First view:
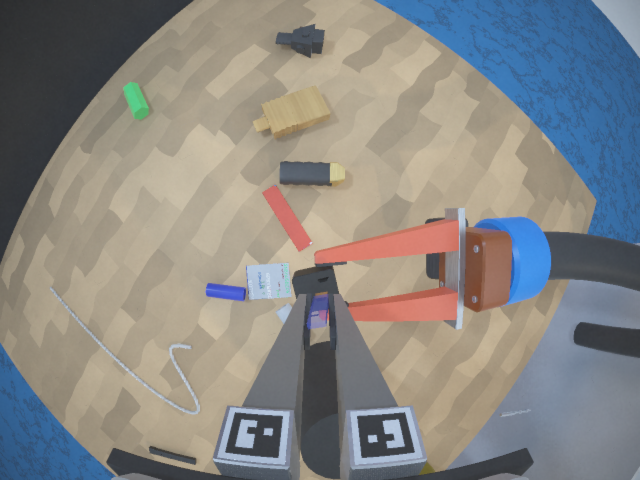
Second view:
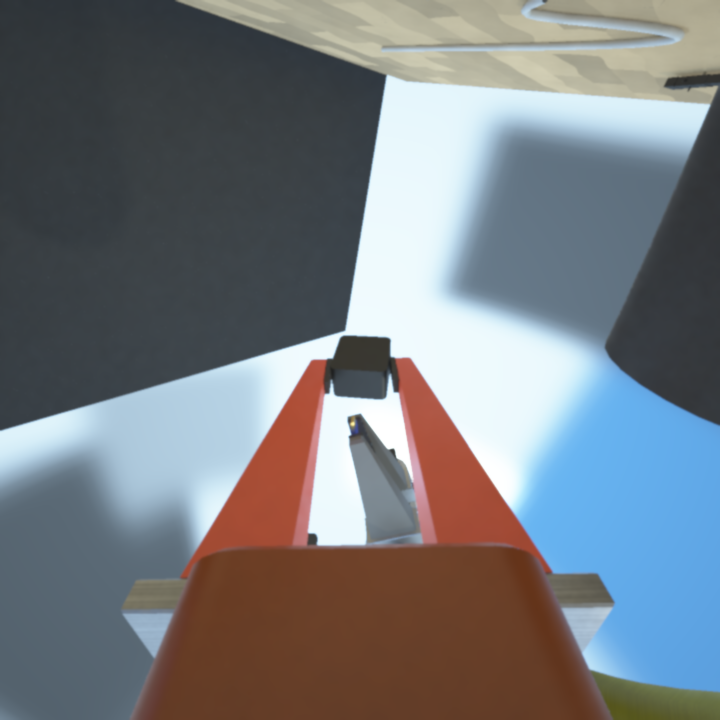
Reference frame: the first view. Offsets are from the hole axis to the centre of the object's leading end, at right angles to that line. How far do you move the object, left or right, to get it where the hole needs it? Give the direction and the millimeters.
1.0 mm right

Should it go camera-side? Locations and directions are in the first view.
Yes.

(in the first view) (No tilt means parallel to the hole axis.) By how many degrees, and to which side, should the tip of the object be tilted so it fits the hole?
4° to the left

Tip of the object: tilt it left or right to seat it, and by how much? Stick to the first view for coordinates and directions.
Left by 4°

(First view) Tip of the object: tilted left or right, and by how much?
Right by 4°
